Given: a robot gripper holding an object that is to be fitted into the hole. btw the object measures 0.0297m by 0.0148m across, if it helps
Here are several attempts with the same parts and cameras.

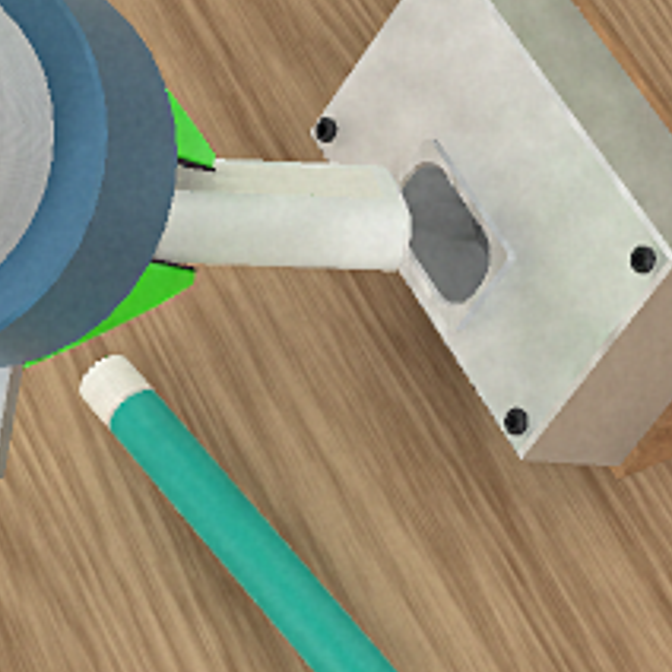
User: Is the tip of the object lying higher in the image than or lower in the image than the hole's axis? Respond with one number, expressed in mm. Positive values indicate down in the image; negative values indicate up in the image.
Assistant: -2

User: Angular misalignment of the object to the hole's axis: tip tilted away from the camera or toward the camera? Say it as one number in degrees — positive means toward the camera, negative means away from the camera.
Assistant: 30

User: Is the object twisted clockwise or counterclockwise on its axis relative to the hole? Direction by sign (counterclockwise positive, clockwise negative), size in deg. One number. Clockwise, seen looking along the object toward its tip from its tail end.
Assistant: 17
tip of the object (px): [396, 218]
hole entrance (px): [439, 233]

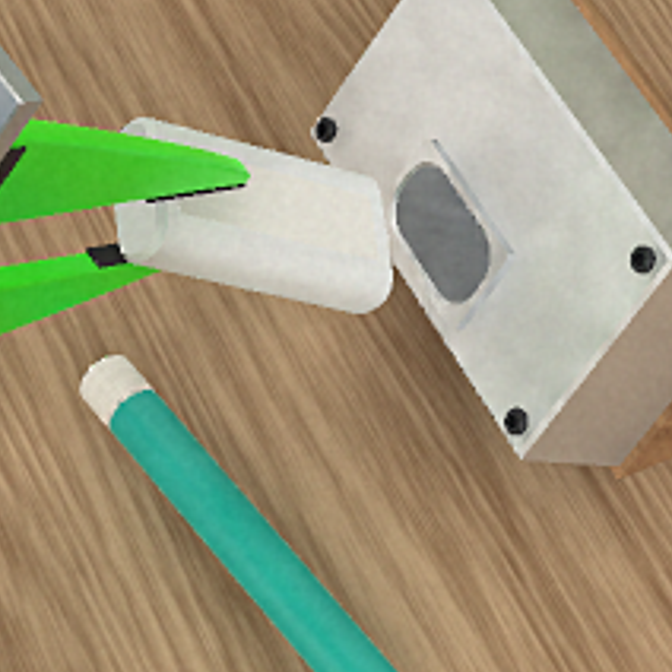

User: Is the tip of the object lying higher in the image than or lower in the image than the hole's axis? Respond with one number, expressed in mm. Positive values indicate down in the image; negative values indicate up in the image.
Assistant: 5

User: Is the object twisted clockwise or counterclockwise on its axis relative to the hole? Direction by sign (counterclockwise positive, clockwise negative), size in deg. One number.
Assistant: -24
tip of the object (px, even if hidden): [367, 245]
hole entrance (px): [439, 233]

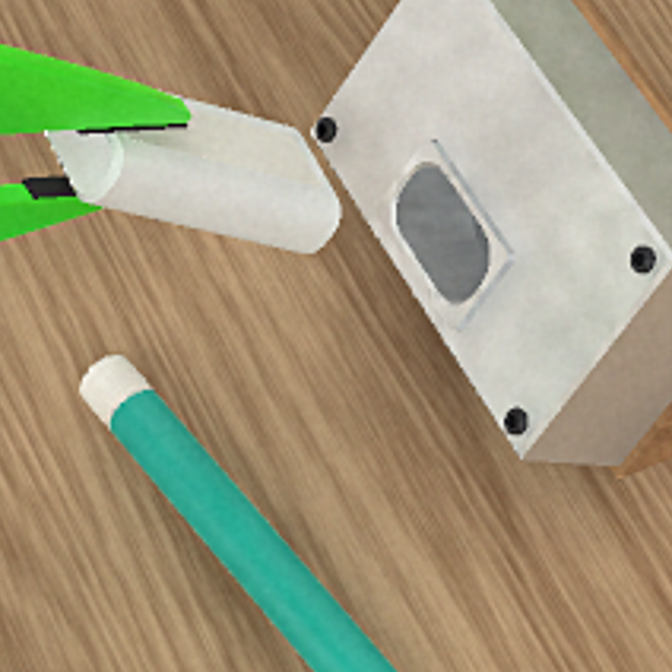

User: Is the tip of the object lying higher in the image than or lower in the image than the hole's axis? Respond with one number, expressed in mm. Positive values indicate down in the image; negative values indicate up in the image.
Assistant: -5

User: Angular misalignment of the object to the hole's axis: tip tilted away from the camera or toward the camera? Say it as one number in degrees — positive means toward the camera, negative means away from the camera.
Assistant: -4

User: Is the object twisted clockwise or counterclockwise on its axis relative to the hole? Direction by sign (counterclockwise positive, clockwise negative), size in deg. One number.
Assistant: -3
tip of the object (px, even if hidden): [302, 191]
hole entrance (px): [439, 233]
